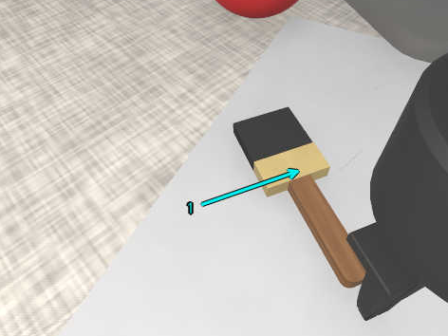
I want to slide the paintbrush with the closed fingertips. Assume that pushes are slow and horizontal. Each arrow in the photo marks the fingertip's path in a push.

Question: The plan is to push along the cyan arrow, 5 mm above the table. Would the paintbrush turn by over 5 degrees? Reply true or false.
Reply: false
